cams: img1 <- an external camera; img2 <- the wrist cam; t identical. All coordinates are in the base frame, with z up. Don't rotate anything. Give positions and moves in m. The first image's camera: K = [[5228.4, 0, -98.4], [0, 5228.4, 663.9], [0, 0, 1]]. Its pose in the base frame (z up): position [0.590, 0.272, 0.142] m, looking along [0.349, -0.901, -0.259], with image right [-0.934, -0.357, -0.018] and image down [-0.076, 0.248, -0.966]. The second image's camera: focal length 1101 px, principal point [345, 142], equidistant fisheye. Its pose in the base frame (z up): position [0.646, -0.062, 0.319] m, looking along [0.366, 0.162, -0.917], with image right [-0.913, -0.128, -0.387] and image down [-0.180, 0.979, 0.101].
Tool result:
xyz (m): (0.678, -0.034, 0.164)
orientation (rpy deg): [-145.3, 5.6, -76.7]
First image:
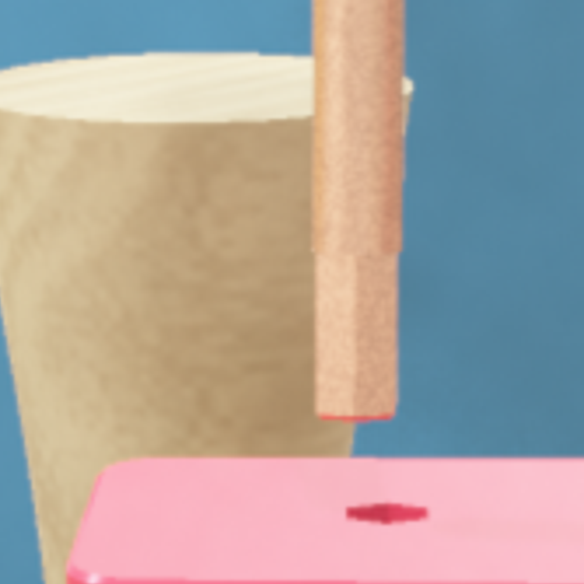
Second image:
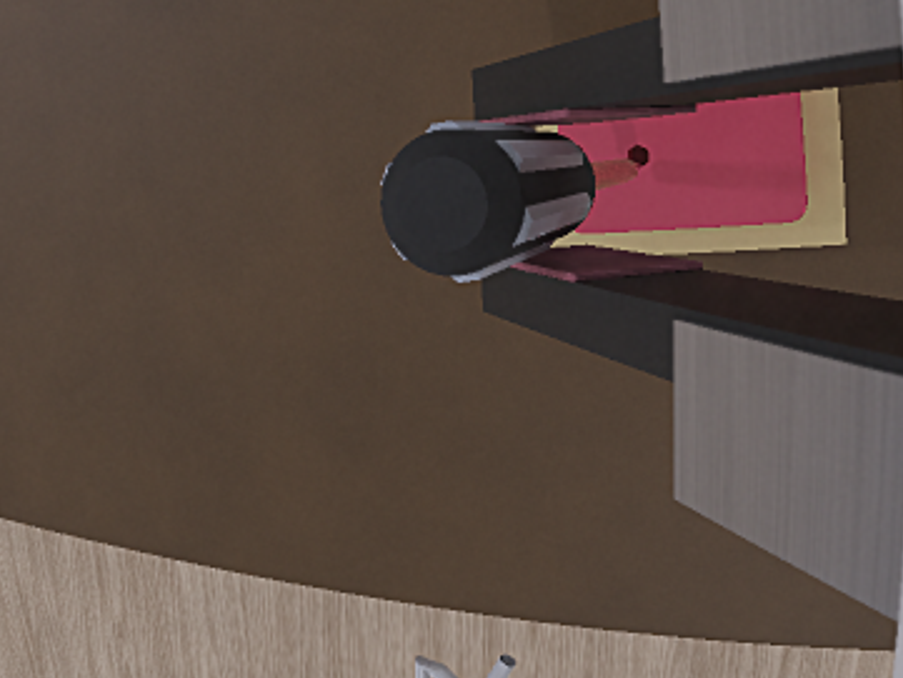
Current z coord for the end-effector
0.164 m
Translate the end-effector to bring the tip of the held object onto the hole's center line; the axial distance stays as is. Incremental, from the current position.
(-0.001, -0.003, 0.000)
